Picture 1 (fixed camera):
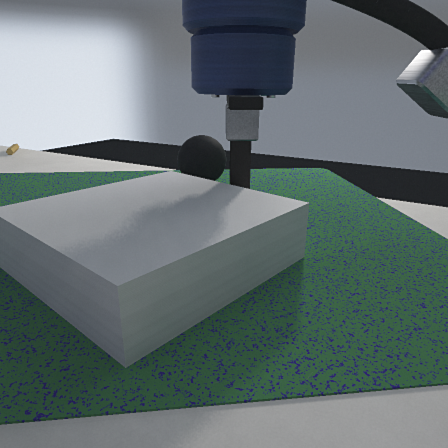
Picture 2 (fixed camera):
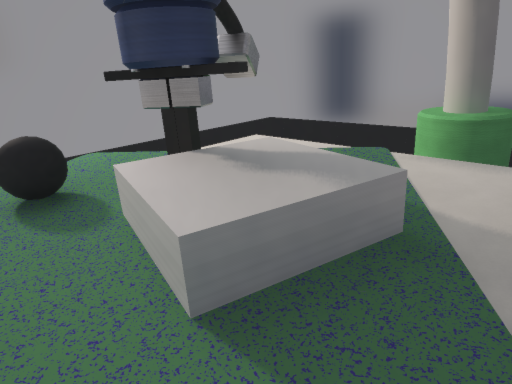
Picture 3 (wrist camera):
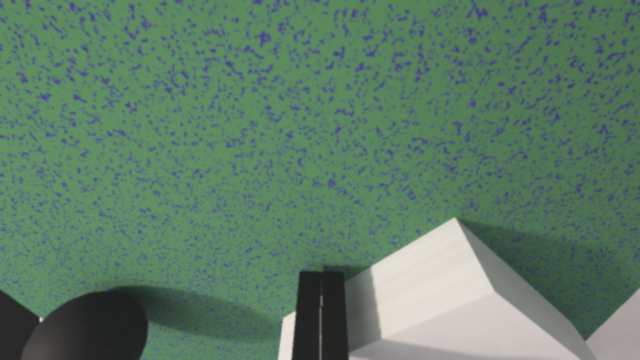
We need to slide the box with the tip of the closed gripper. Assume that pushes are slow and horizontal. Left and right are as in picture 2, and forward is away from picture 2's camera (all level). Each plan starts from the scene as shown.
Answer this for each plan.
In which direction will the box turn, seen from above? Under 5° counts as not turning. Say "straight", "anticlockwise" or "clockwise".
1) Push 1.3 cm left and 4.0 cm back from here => anticlockwise
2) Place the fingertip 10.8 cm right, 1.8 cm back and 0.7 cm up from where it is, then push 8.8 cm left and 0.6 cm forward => anticlockwise
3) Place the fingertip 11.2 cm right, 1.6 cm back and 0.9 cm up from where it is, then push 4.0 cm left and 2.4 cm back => straight
